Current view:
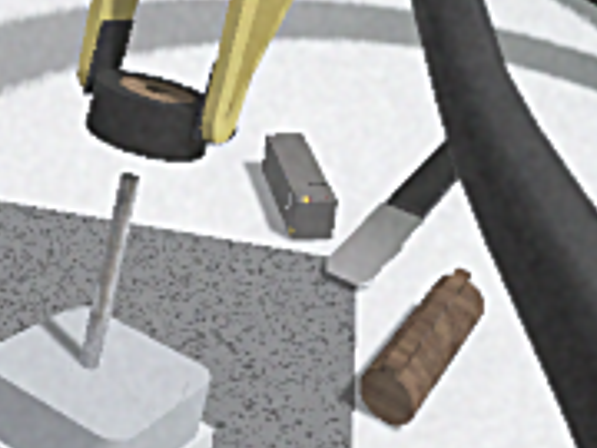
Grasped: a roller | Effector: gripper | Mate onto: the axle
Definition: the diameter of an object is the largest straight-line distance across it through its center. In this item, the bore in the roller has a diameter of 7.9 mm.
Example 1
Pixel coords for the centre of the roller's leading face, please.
(144, 139)
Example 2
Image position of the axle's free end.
(130, 176)
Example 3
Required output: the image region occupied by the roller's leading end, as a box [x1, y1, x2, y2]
[83, 117, 204, 164]
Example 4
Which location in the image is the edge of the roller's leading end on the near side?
(140, 158)
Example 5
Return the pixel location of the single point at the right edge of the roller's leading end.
(204, 155)
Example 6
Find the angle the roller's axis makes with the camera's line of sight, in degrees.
74°
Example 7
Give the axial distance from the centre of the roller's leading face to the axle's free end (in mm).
9.5 mm
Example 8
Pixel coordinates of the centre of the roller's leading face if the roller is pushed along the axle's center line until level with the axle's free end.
(137, 171)
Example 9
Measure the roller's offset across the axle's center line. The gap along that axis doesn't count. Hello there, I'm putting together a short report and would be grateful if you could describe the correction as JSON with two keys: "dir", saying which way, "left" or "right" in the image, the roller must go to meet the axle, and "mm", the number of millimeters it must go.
{"dir": "left", "mm": 1.7}
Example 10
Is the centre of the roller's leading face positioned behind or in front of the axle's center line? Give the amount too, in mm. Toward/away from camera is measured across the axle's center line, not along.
Hard to tell from this view: probably between 3.0 mm in front and 9.0 mm behind. A closer look or another angle would help.
